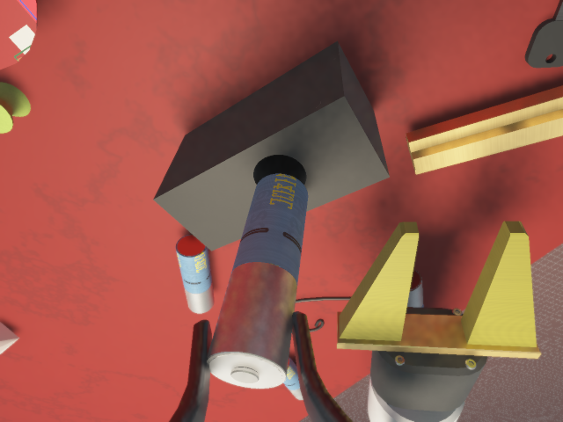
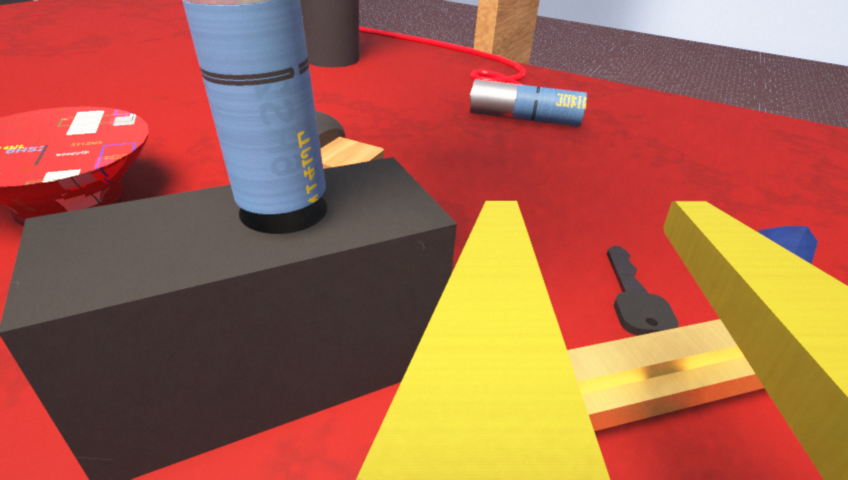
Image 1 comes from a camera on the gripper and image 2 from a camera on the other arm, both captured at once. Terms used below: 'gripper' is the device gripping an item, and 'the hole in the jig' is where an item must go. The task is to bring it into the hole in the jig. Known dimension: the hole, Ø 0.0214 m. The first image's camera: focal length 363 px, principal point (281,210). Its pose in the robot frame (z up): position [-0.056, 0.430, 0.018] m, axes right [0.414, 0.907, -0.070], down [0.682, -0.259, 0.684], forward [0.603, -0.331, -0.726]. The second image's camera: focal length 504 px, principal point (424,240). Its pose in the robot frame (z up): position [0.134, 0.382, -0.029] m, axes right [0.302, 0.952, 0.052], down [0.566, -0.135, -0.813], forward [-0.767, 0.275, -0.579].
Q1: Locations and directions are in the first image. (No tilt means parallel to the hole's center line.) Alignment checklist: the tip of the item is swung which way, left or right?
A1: right
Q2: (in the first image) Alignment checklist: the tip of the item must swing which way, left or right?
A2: left
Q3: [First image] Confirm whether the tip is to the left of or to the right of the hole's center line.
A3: Right
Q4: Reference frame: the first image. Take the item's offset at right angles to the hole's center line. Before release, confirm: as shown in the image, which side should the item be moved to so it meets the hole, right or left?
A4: Left
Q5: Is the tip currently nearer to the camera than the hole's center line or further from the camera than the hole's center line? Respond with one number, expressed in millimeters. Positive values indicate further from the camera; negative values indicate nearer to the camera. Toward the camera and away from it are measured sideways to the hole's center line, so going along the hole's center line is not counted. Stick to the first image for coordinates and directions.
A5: 3
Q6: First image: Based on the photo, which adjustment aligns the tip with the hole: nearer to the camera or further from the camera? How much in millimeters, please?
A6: Nearer, 3 mm
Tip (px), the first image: (281,194)
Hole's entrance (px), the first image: (279,176)
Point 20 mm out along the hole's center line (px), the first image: (275,210)
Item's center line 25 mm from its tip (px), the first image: (272,241)
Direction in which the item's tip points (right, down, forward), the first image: [0.13, -0.68, 0.72]
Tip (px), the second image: (281,191)
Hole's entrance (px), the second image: (283,209)
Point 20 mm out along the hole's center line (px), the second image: (274,134)
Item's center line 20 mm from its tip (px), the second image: (264,109)
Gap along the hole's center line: 7 mm
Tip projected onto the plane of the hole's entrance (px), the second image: (284,216)
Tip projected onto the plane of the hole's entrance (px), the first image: (282,183)
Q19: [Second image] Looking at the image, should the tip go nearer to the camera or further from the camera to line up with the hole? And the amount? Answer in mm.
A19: Further, 3 mm
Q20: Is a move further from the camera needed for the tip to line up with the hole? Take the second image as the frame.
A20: Yes
